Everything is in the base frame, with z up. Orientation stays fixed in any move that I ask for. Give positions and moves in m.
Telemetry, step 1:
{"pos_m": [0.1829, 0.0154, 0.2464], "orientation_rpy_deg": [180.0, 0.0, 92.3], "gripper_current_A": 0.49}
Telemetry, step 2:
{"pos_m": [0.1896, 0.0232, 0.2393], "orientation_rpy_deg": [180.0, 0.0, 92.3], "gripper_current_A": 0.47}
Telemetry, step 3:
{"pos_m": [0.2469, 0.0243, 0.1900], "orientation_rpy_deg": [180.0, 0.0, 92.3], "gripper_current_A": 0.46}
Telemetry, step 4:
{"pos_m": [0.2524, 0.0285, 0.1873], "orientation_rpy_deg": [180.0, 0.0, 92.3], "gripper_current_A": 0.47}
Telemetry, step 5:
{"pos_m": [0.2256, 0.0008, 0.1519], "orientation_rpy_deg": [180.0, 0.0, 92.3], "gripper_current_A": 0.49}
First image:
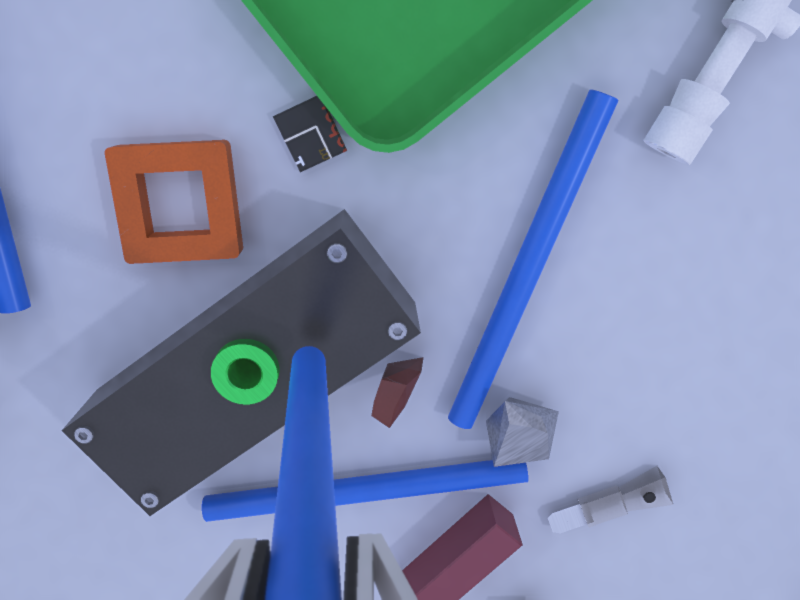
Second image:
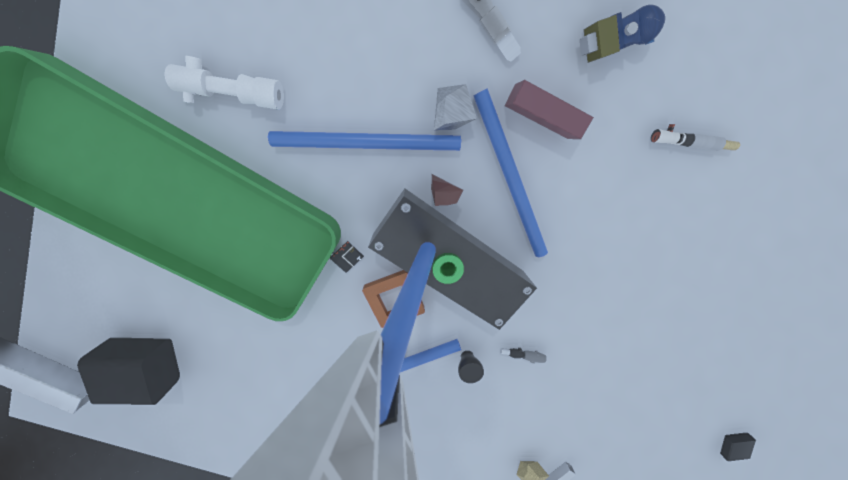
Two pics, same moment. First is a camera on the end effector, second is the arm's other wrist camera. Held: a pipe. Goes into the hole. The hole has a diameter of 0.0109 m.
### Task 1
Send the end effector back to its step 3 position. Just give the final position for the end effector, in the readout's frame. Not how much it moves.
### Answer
[0.2469, 0.0243, 0.1900]
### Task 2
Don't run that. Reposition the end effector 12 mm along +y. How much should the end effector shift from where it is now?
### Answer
[0.0000, 0.0120, 0.0000]
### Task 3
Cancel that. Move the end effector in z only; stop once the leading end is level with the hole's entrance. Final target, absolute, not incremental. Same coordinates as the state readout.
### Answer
[0.2256, 0.0008, 0.1430]
